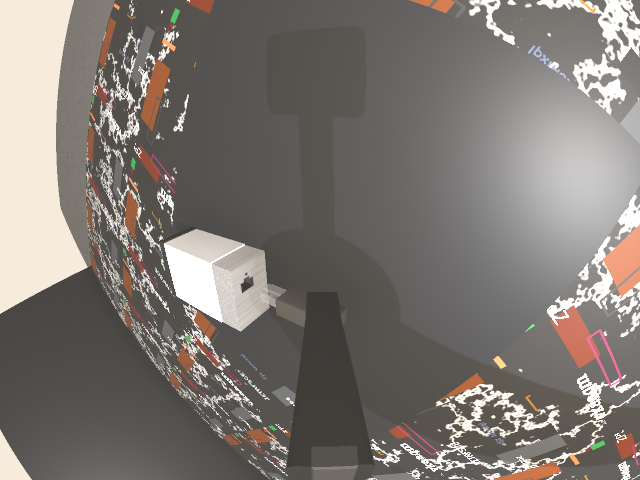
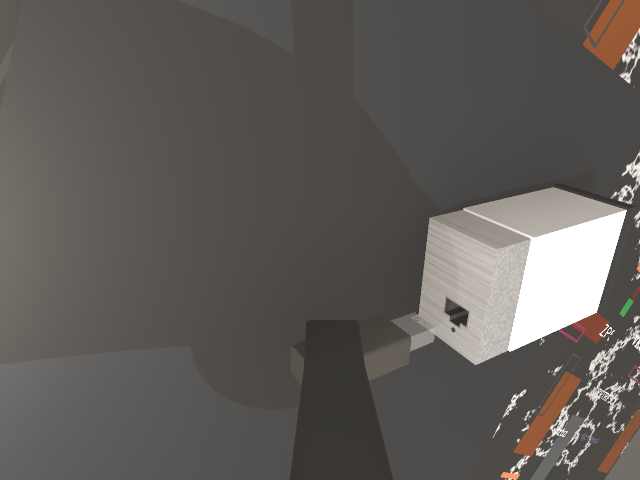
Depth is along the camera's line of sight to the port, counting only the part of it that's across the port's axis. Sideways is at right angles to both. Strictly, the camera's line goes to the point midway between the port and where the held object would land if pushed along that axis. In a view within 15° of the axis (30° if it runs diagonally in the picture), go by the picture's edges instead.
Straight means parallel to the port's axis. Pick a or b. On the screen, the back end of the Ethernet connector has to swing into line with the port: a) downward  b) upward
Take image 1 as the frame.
b
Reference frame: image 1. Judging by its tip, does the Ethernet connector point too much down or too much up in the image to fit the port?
up
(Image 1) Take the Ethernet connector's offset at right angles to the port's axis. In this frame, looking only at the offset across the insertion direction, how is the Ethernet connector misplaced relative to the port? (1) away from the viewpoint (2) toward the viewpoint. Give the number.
2
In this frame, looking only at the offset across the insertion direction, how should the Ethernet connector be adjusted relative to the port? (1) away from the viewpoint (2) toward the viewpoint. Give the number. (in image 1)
1
